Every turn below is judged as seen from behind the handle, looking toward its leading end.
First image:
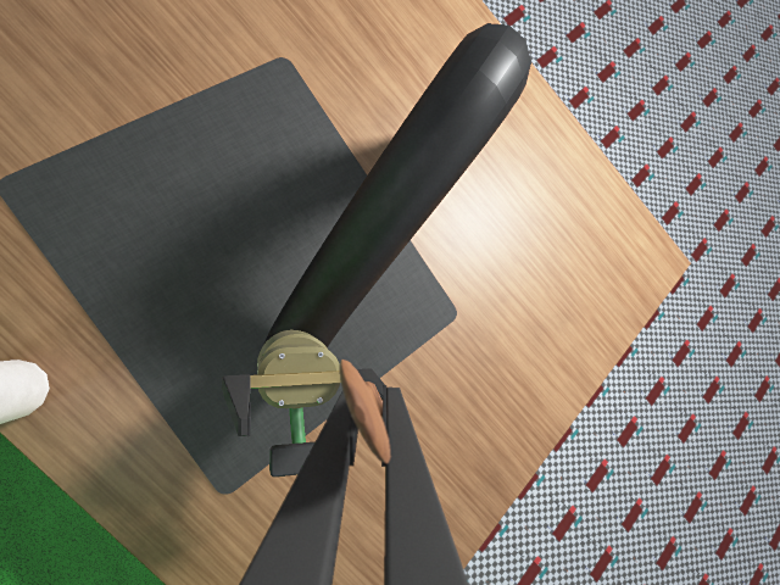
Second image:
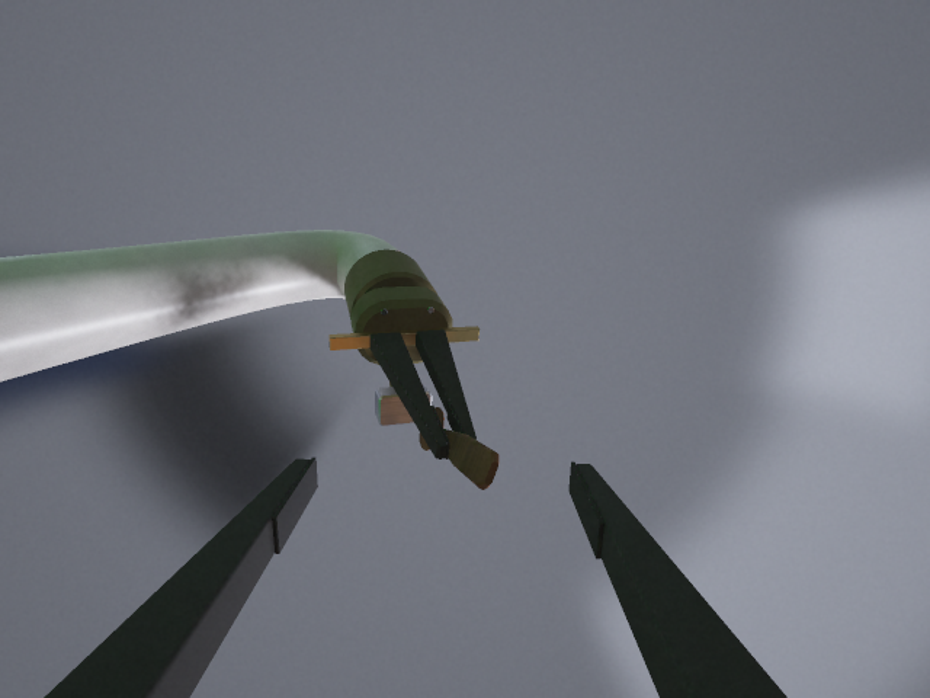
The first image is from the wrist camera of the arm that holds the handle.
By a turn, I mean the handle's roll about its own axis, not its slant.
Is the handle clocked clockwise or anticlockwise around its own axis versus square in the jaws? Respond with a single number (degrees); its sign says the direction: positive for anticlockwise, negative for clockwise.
26

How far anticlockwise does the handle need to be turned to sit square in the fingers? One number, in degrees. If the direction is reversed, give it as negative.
-26
